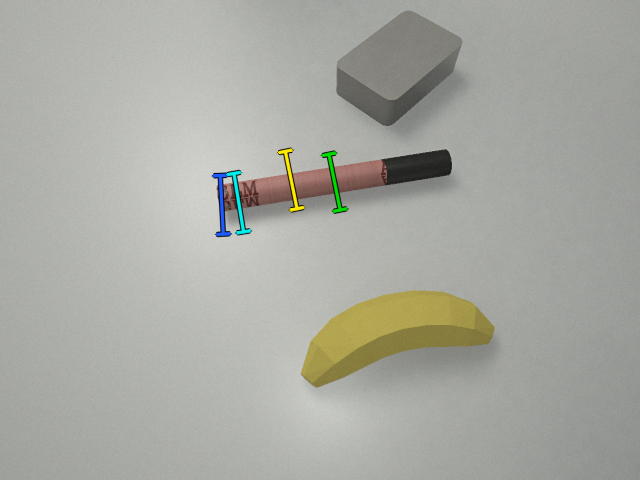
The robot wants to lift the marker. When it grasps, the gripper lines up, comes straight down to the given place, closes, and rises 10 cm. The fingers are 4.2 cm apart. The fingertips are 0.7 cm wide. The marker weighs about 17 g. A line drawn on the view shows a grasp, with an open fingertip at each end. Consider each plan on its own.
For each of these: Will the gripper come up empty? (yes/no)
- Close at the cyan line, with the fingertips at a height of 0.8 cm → no
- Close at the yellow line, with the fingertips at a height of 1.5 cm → yes
